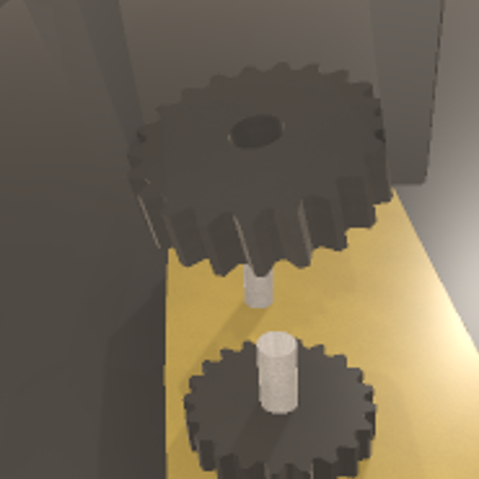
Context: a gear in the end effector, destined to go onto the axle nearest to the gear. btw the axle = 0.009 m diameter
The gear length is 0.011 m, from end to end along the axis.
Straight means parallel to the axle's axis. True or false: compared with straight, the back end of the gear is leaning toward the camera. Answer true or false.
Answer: true

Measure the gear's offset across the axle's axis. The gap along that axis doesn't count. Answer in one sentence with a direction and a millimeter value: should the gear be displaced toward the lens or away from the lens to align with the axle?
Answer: It should be displaced 10.4 mm away from the lens.

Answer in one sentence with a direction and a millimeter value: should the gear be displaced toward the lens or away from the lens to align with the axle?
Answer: It should be displaced 10.4 mm away from the lens.

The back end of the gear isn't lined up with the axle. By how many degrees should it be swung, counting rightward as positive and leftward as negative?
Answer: +11°

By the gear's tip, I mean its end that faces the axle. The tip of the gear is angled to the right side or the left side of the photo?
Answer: It is angled to the right side.

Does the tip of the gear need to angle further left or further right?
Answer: Further left

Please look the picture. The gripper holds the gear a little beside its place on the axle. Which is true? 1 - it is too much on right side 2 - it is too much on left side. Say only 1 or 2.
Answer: 2
